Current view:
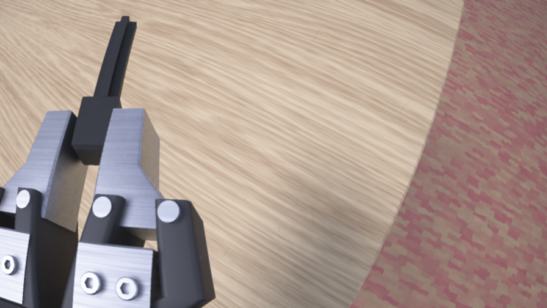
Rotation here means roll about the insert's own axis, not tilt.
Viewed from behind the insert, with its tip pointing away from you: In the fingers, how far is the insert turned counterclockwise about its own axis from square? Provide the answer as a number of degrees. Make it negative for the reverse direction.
-12
